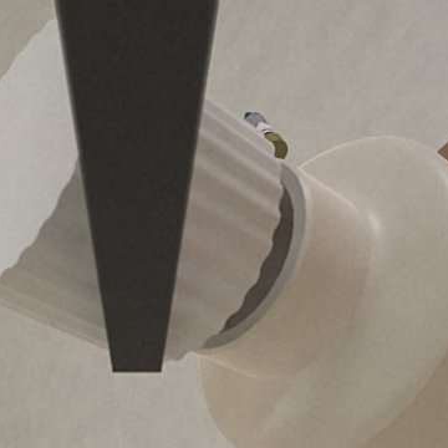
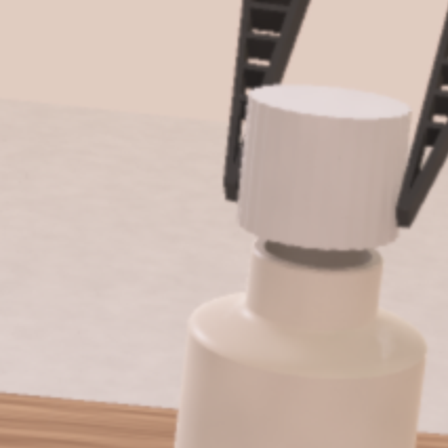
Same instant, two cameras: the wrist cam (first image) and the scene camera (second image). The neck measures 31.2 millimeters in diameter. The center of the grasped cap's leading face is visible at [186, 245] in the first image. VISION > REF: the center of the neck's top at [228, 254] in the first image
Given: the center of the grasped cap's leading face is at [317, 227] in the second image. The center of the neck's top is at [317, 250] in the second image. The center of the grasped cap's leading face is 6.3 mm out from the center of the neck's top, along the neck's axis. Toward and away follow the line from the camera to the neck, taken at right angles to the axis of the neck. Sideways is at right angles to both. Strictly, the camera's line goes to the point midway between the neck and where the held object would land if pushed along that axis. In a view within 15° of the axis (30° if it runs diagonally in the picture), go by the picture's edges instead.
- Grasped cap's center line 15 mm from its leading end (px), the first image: [106, 201]
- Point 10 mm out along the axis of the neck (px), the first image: [179, 228]
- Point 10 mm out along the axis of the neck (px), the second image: [322, 209]
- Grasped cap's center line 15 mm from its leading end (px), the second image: [324, 163]
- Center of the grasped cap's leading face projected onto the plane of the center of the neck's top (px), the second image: [314, 253]
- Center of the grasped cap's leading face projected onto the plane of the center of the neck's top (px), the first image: [216, 261]

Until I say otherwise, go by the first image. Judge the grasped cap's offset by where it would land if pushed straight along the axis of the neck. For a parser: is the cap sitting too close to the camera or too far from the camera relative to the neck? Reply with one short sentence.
It is too far from the camera.

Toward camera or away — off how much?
2 mm away from the camera.

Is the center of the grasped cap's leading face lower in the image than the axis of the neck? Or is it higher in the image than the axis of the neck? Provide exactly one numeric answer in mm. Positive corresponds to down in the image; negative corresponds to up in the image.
2

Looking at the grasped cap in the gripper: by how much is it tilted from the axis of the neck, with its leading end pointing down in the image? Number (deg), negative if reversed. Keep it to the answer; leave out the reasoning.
1.2

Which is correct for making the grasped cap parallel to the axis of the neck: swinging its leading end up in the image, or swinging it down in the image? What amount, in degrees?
1.2 degrees up
